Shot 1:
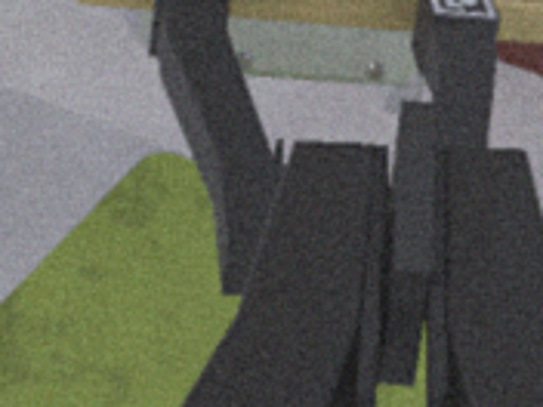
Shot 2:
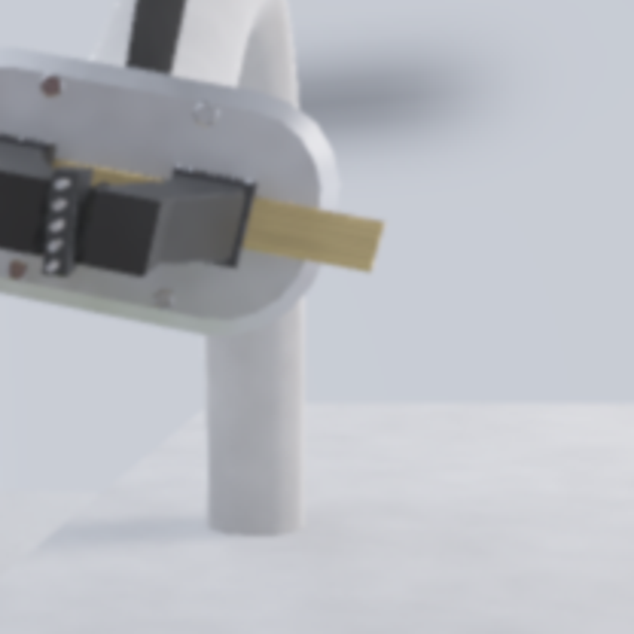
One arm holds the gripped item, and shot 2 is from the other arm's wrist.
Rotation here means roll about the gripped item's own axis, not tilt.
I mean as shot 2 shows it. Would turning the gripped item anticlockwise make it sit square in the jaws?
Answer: no
